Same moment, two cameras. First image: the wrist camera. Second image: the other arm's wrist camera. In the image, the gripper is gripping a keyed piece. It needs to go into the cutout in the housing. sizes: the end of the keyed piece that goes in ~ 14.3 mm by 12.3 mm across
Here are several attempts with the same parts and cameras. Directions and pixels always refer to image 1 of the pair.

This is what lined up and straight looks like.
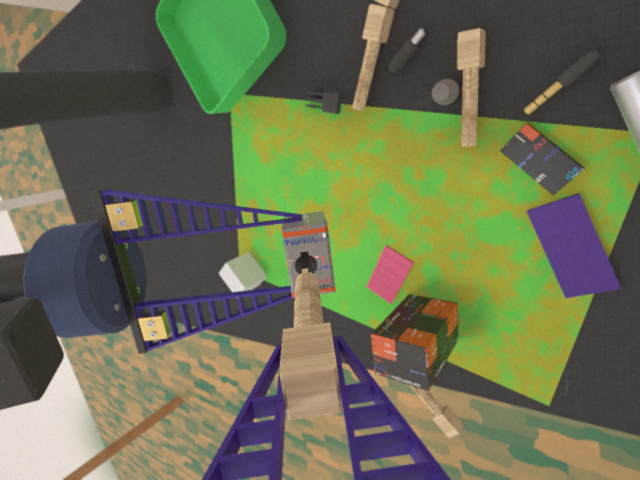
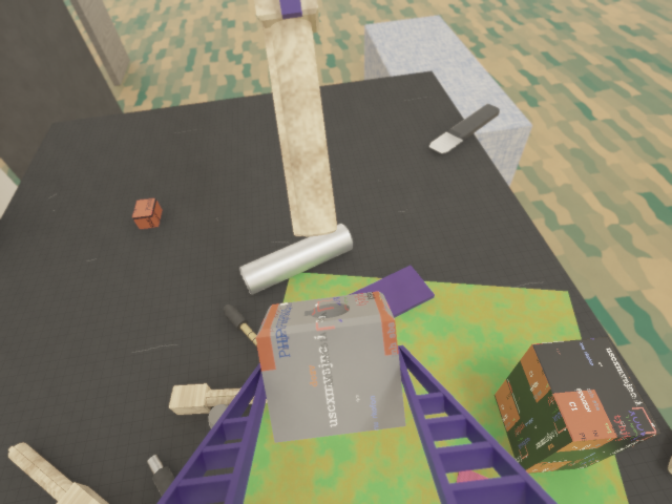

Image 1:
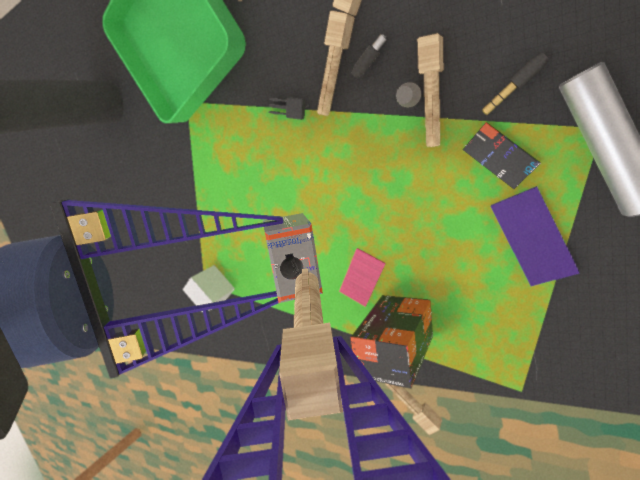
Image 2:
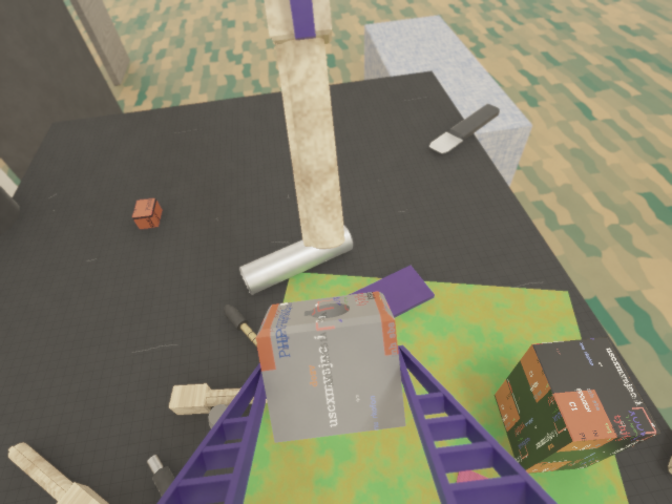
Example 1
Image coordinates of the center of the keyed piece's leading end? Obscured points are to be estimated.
(306, 282)

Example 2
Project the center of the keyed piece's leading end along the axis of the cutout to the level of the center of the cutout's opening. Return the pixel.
(301, 269)

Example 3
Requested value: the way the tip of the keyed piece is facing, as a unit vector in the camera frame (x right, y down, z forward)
[-0.05, -0.26, 0.96]

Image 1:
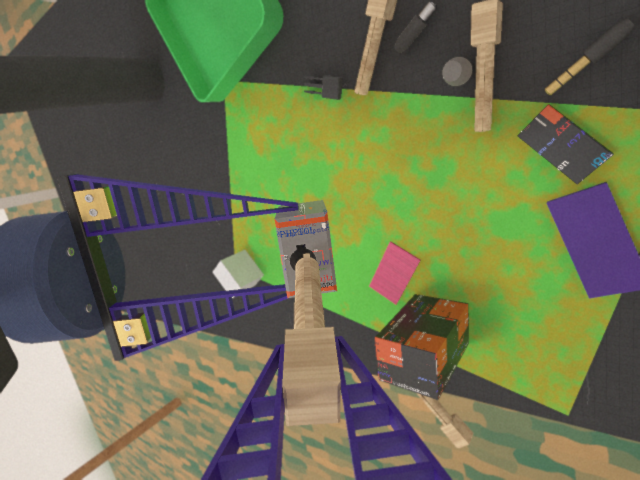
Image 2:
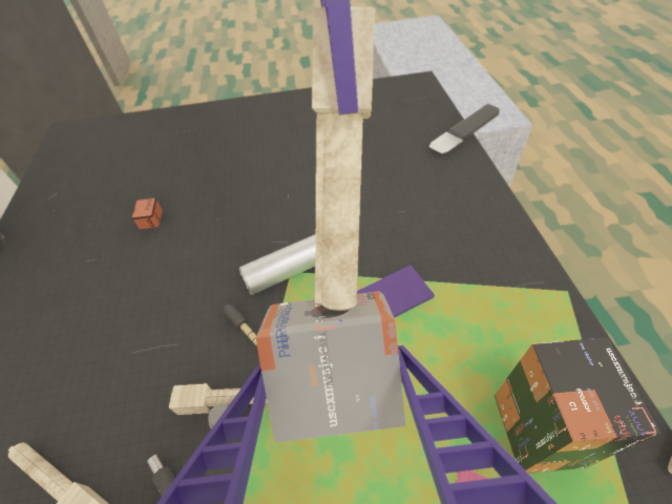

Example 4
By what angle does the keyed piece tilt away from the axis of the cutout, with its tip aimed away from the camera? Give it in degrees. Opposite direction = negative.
-8

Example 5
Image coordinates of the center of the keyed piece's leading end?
(307, 266)

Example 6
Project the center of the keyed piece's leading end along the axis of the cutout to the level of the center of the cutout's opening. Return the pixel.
(307, 266)

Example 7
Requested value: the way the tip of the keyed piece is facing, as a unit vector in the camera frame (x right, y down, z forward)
[-0.05, -0.40, 0.92]

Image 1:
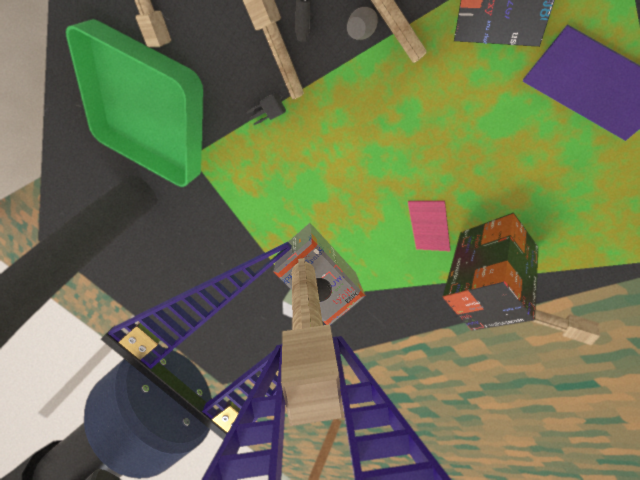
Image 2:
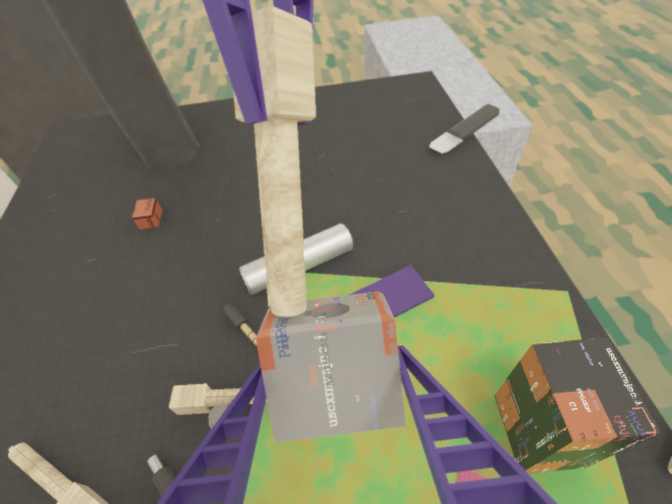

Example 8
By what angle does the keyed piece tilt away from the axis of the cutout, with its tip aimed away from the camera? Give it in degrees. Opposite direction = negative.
-6

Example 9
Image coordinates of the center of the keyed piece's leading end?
(303, 271)

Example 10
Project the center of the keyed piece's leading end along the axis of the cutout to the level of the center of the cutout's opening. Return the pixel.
(303, 270)

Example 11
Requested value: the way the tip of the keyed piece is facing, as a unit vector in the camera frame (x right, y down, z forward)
[-0.08, -0.36, 0.93]

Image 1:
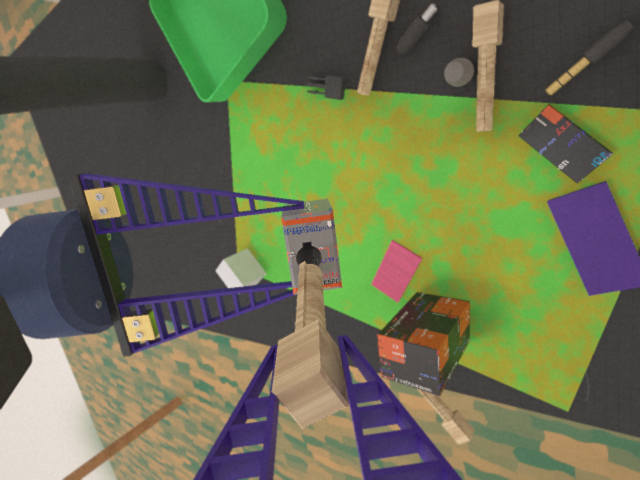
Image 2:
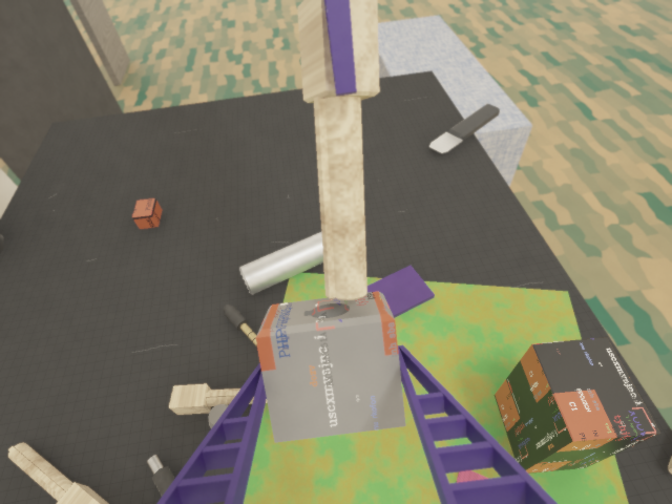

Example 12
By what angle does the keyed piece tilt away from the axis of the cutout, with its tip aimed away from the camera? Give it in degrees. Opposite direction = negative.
-4

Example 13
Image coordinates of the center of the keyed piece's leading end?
(310, 273)

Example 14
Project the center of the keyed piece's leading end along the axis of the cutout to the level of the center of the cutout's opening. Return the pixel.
(310, 270)

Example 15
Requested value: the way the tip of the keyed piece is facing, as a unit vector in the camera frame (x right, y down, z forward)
[-0.03, -0.34, 0.94]
